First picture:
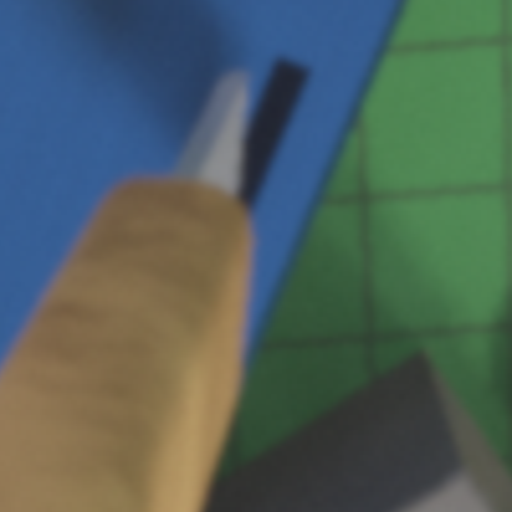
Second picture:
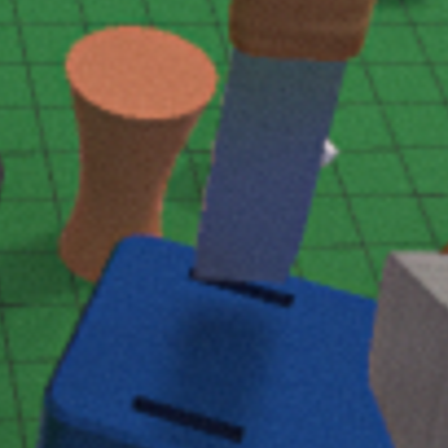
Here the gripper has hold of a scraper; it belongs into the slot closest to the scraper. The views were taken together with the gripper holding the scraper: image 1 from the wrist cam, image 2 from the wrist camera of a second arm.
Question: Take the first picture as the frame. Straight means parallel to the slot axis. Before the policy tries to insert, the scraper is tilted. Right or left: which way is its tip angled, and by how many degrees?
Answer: Right, 8 degrees
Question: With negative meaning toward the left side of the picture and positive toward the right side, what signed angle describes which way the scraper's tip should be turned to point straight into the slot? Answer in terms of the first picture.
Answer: -8°
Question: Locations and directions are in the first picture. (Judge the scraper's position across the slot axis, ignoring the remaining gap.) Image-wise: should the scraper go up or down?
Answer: Down
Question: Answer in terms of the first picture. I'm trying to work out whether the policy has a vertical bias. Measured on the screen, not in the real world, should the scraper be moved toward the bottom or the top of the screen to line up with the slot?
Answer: Bottom
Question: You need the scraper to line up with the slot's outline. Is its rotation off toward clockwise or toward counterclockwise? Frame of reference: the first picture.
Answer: It's off toward counterclockwise.
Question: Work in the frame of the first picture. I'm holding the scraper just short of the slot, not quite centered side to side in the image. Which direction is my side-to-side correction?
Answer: Rightward.
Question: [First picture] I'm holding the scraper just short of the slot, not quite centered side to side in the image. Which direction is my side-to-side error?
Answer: Leftward.
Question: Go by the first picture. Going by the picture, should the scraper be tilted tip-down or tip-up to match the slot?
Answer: tip-up
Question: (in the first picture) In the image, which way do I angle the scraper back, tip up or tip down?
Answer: Tip up
